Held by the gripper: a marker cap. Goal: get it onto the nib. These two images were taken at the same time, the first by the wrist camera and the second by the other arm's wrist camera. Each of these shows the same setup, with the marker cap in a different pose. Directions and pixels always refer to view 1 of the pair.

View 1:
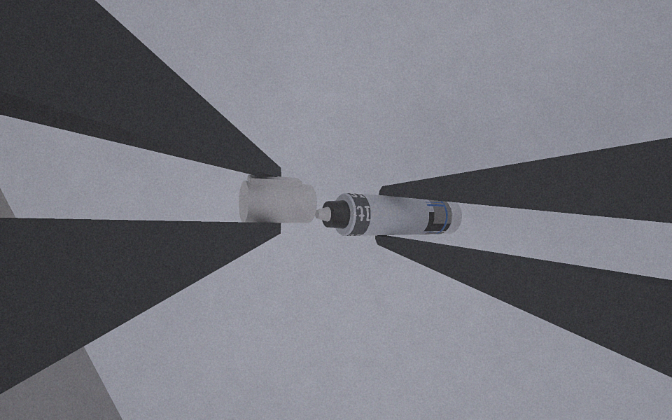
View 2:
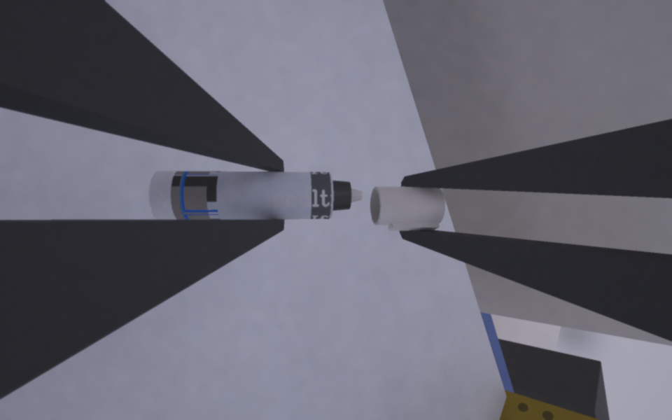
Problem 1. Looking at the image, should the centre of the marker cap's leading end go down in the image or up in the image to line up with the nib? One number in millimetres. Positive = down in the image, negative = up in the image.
4.7
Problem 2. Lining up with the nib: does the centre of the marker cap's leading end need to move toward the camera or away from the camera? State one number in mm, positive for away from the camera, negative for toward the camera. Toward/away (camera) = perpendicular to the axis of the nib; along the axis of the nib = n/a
2.8
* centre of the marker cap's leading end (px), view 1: [309, 203]
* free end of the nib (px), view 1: [317, 214]
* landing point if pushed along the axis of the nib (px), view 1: [320, 204]
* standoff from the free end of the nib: 5.6 mm

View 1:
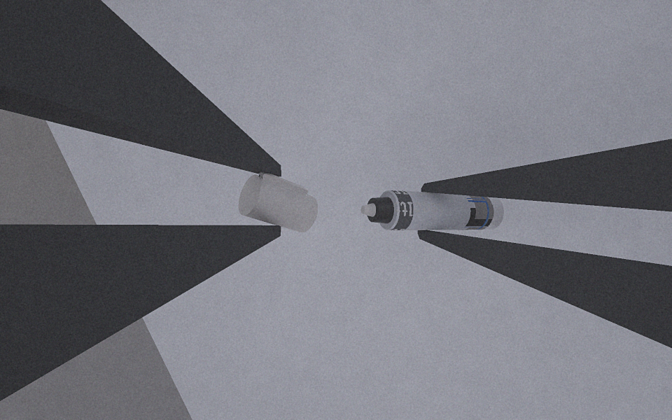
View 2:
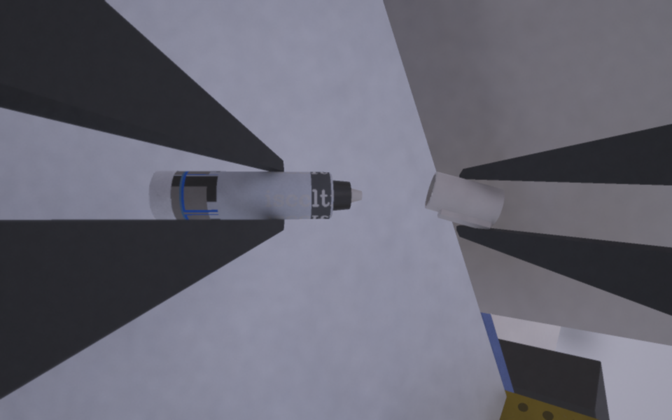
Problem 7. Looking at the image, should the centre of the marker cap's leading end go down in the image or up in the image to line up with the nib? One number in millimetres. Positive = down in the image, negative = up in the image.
-2.5
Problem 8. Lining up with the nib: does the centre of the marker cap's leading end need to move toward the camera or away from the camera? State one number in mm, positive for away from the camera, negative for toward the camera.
3.5
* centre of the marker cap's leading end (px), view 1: [306, 214]
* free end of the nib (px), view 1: [362, 209]
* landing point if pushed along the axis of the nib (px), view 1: [366, 215]
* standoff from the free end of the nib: 31.2 mm

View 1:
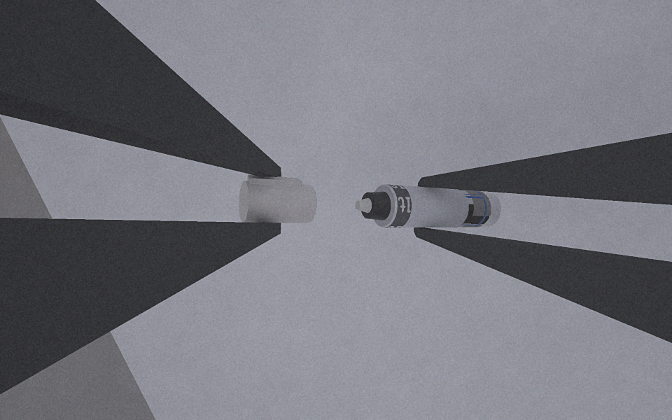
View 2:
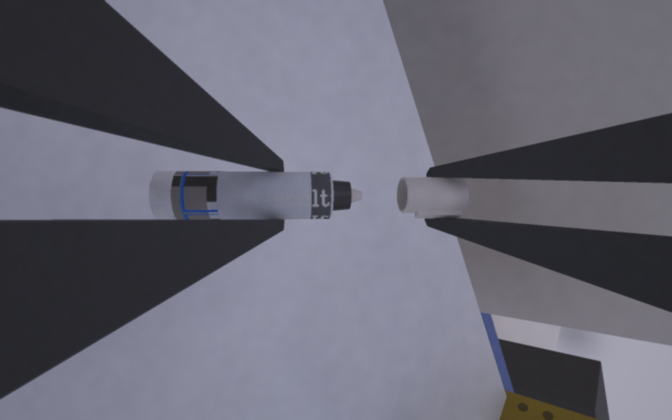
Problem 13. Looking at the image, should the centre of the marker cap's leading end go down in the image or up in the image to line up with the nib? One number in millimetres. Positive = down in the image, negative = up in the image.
-0.1
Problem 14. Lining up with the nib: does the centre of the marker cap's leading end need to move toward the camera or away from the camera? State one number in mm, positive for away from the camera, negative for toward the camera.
-6.9
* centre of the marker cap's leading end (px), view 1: [309, 204]
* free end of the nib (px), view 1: [357, 205]
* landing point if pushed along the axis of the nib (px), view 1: [349, 205]
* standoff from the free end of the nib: 21.3 mm
